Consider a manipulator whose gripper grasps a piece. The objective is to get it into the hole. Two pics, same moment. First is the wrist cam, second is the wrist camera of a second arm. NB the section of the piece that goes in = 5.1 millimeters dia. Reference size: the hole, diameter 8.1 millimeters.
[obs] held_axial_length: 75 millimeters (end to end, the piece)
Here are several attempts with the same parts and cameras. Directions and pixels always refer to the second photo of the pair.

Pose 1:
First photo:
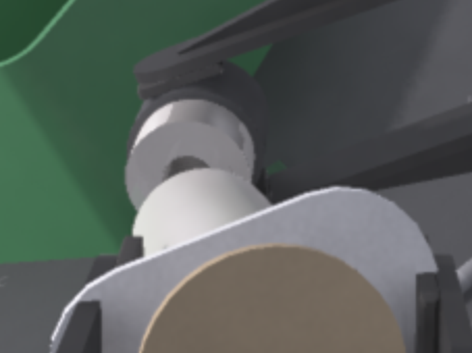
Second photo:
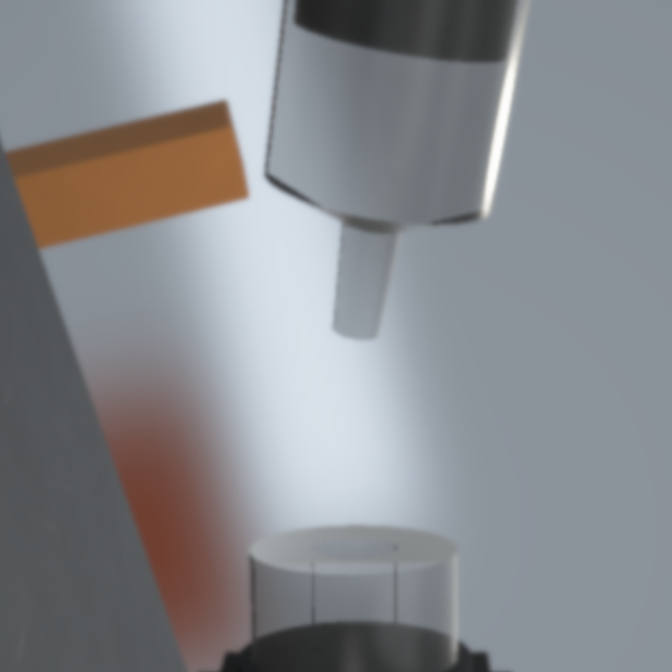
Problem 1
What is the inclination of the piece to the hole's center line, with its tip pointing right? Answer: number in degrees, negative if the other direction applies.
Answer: -9
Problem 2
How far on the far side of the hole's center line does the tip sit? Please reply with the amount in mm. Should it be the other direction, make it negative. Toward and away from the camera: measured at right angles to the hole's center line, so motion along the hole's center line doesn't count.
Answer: -4
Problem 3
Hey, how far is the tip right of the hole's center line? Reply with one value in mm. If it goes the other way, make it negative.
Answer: 0
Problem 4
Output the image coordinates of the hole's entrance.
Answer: (353, 548)
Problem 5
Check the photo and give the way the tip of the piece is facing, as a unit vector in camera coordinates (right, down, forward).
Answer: [-0.16, 0.87, 0.46]

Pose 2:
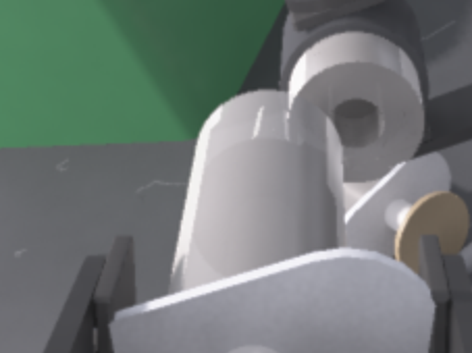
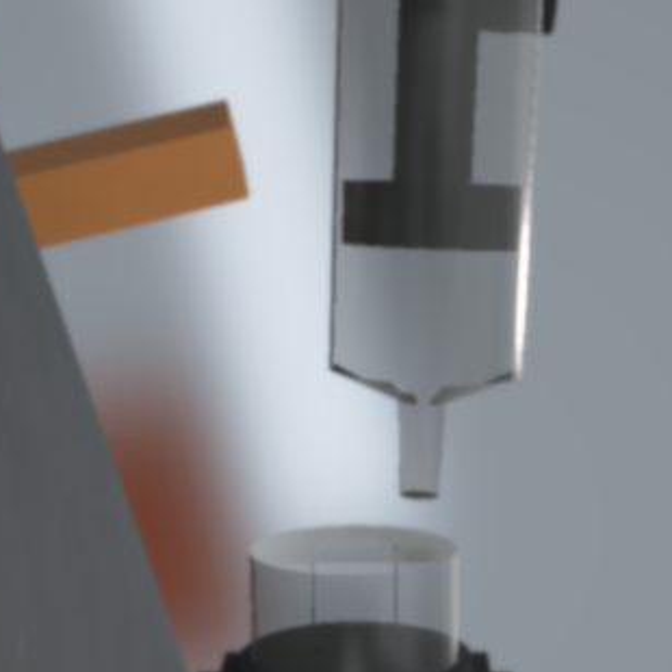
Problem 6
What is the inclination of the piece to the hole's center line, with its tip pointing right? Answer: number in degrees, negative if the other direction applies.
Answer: -2
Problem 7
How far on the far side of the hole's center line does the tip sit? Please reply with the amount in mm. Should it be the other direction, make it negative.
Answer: 10
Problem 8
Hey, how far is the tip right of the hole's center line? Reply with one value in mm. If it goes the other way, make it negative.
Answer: 6
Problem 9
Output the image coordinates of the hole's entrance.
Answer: (353, 548)
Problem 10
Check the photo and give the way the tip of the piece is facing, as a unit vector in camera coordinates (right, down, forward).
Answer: [-0.04, 0.97, 0.24]

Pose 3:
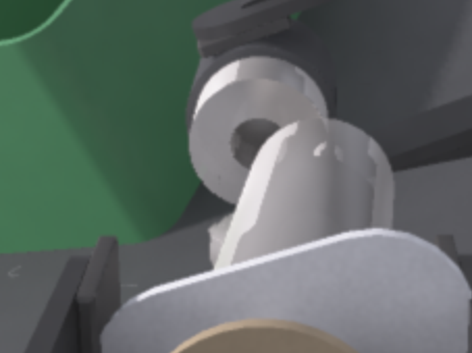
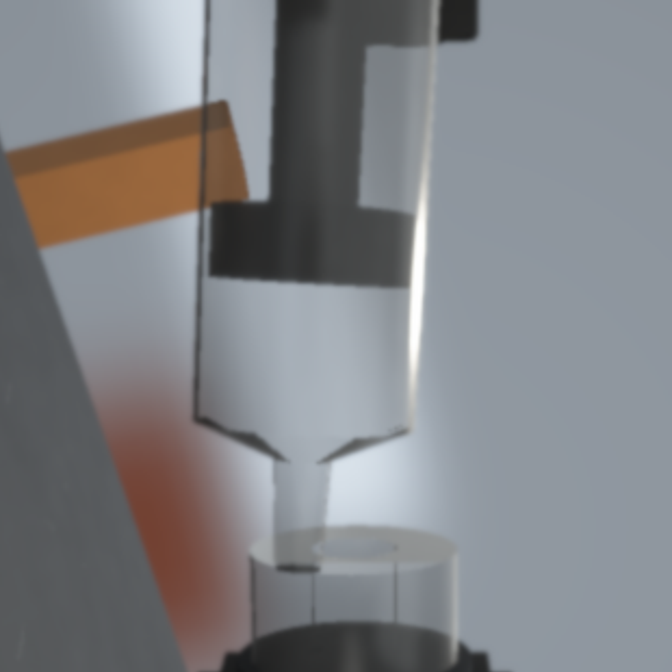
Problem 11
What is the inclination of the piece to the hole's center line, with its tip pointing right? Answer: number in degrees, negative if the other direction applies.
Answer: -3
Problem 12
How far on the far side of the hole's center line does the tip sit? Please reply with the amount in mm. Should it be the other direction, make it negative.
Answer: -9
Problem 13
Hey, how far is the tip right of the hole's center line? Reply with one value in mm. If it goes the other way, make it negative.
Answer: -5
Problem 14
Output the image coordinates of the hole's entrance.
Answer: (353, 548)
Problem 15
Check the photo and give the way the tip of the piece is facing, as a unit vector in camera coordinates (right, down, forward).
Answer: [-0.05, 0.98, 0.16]

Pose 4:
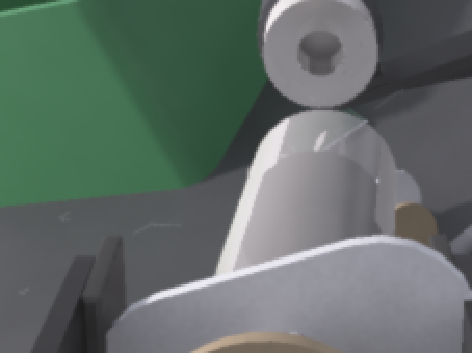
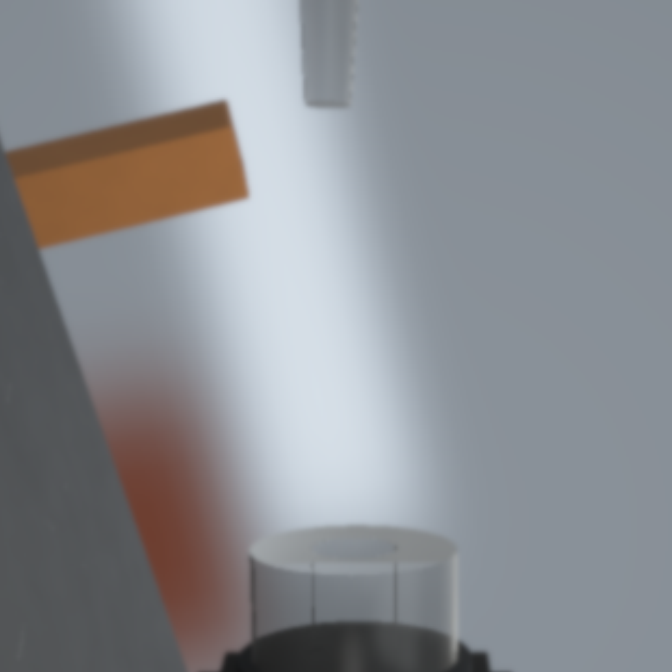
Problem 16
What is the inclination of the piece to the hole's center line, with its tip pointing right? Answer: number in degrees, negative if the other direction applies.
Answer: -1
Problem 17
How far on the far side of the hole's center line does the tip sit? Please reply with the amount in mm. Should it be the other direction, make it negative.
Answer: -1
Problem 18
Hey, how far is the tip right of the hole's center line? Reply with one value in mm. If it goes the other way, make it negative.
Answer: -2
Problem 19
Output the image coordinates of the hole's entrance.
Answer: (353, 548)
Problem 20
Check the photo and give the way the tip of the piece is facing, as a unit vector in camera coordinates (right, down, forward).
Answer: [-0.02, 0.99, 0.15]

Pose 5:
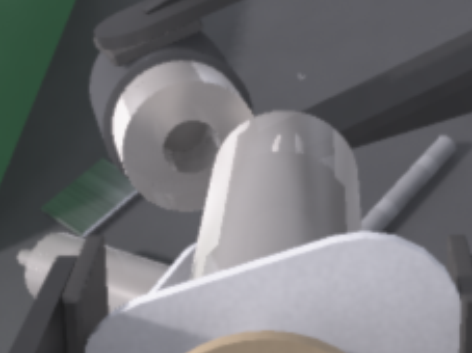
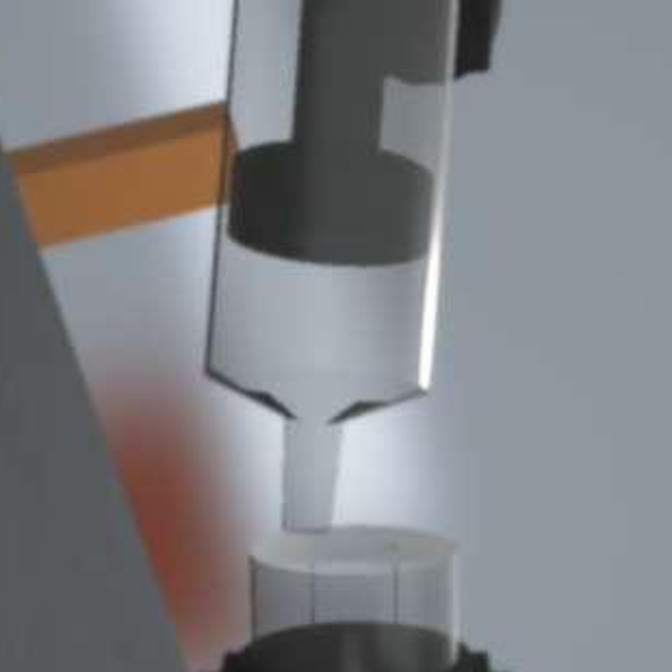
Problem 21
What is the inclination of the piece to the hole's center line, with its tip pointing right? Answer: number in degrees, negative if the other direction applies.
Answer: -5
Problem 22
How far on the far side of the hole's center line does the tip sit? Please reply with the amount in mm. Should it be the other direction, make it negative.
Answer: -12
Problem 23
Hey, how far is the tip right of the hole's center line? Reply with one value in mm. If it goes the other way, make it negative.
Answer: -4
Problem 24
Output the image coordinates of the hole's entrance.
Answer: (353, 548)
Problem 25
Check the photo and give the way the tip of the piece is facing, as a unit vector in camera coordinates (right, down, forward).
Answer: [-0.07, 1.00, -0.03]

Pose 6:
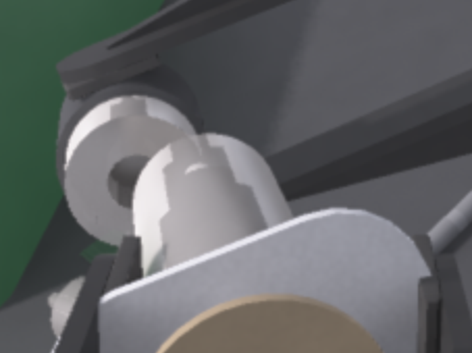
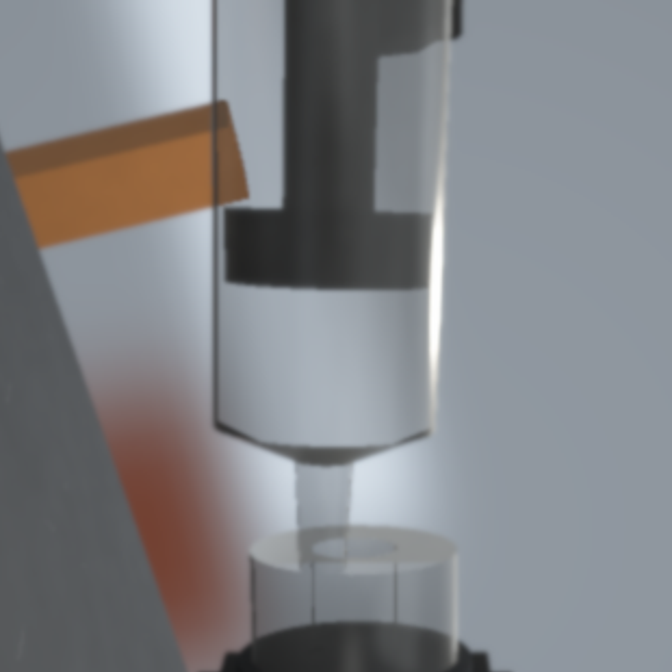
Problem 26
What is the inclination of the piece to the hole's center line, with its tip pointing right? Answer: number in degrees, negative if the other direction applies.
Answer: -2
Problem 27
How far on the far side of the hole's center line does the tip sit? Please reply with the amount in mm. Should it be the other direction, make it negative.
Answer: -8
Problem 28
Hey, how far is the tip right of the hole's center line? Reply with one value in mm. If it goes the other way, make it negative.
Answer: -3
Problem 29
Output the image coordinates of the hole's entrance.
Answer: (353, 548)
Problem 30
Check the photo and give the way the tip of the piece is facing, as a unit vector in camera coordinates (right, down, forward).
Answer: [-0.03, 0.97, 0.24]
